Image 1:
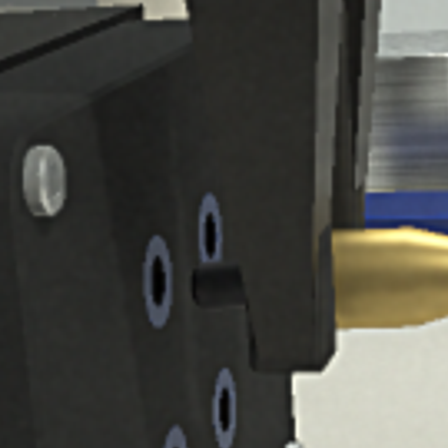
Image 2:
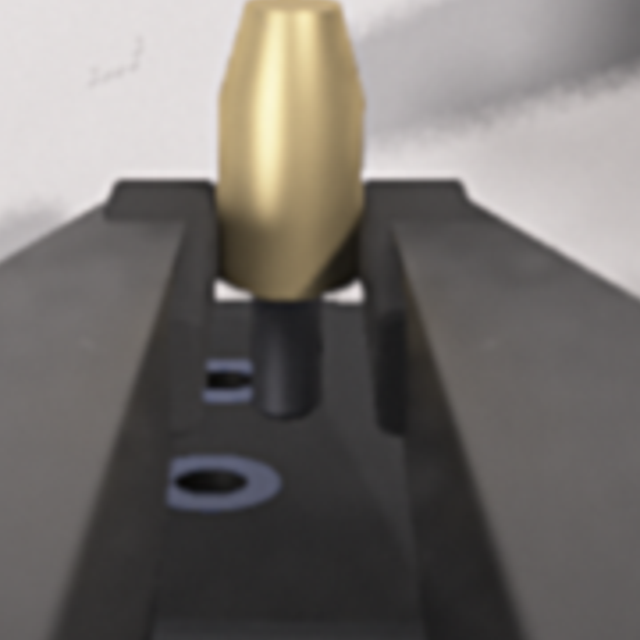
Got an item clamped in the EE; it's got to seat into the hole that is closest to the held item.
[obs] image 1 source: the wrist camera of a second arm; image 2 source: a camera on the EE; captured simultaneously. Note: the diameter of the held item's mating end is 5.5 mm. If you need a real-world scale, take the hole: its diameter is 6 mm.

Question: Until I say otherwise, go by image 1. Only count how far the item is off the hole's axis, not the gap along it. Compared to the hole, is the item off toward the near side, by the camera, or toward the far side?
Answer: Toward the near side, 6 mm.
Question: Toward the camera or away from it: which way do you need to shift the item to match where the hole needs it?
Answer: Away
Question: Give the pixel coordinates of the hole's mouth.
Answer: (157,281)
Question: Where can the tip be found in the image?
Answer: (196,286)
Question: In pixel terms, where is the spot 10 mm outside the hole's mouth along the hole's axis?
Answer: (240,280)
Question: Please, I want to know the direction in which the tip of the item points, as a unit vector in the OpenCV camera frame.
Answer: [-0.95, 0.04, 0.31]
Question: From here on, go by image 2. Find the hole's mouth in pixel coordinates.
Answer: (211,482)
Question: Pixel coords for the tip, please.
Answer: (285,411)
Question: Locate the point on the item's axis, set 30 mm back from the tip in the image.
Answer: (292,26)
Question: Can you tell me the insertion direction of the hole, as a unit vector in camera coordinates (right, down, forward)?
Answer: [-0.01, 0.96, 0.28]
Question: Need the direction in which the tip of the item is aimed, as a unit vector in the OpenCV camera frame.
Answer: [-0.02, 0.95, 0.31]
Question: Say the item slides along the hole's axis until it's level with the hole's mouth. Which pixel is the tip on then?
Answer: (284,487)
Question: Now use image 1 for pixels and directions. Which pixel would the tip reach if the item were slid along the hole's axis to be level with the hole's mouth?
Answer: (142,286)
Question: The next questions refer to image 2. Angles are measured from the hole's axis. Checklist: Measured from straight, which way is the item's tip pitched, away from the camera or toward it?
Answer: The tip is pitched 2° away from the camera.
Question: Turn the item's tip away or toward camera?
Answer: toward
